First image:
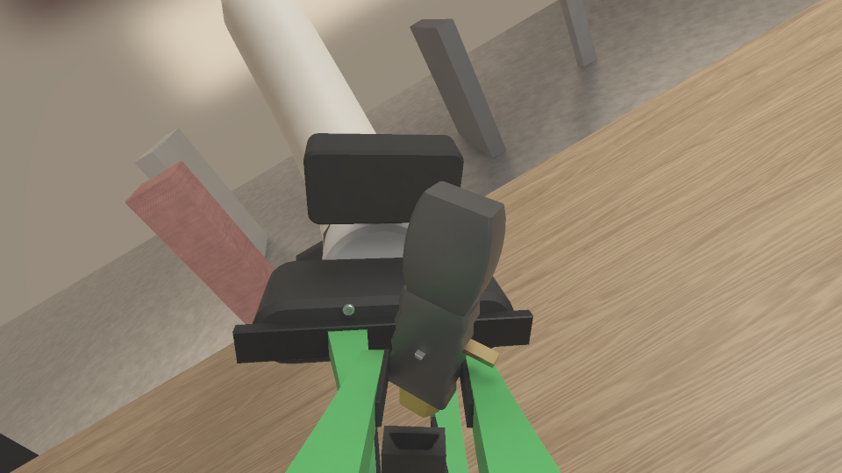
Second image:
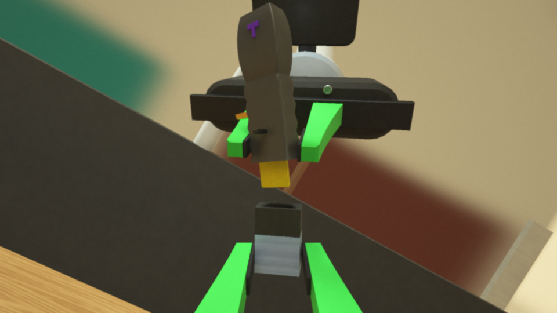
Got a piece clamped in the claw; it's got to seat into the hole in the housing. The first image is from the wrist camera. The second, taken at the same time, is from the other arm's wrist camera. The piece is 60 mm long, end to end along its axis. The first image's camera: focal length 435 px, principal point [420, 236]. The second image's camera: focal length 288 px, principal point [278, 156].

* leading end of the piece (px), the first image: [415, 405]
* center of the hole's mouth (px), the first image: [414, 440]
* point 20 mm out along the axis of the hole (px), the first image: [416, 382]
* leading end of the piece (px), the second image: [278, 186]
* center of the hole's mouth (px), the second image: [279, 205]
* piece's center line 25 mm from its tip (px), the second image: [270, 114]
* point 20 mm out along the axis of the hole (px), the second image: [280, 150]
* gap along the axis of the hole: 7.8 mm
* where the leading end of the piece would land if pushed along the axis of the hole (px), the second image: [277, 208]
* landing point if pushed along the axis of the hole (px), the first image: [414, 426]
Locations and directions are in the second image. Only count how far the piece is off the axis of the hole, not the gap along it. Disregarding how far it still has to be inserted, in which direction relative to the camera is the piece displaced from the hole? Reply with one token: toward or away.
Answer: toward
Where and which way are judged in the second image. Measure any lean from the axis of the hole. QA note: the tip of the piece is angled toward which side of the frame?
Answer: Right
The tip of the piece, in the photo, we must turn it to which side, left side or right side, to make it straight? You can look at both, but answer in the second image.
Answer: left
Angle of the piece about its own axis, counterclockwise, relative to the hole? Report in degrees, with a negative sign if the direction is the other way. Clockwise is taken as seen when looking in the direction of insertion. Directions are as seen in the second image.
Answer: -28
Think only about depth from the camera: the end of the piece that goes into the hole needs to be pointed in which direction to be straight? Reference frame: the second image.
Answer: Away from the camera
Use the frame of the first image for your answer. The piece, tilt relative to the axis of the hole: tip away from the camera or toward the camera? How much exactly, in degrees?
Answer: away, 4°
